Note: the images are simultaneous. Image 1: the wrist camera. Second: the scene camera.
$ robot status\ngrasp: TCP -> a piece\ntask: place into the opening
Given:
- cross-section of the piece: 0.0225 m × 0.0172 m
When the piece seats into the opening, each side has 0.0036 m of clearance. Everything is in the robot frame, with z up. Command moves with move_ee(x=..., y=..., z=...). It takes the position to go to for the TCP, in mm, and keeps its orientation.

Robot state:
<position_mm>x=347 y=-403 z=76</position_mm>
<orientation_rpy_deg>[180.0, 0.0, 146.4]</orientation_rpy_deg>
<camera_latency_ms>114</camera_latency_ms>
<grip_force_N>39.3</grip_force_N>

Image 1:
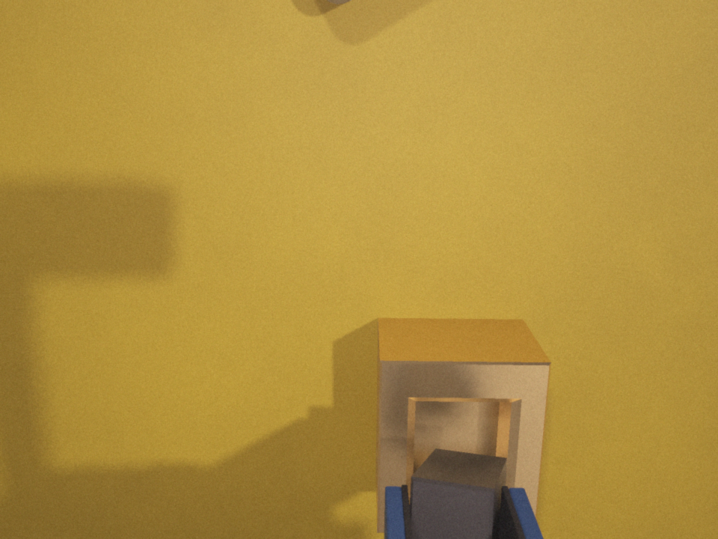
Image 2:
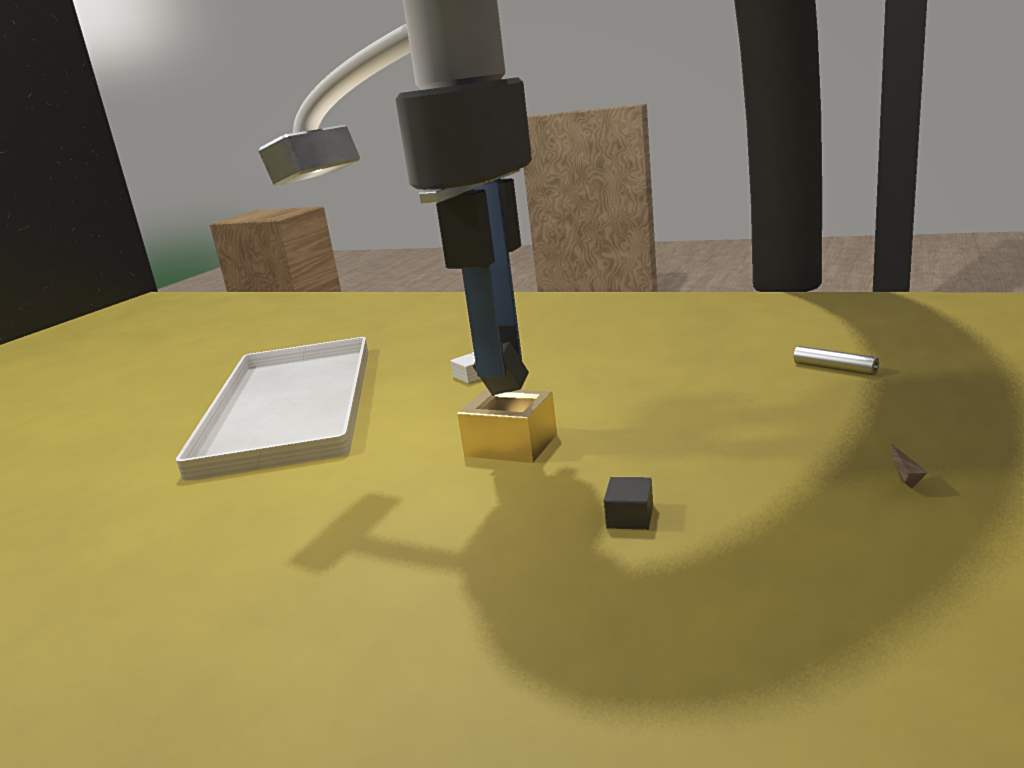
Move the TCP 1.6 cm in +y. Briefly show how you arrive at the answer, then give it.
Now at x=347 y=-403 z=76
Move by x=0 y=16 z=0
x: 347 + 0 = 347
y: -403 + 16 = -387
z: 76 + 0 = 76
Answer: move_ee(x=347, y=-387, z=76)

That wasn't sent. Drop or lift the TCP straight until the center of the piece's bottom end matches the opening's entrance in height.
move_ee(x=347, y=-403, z=64)
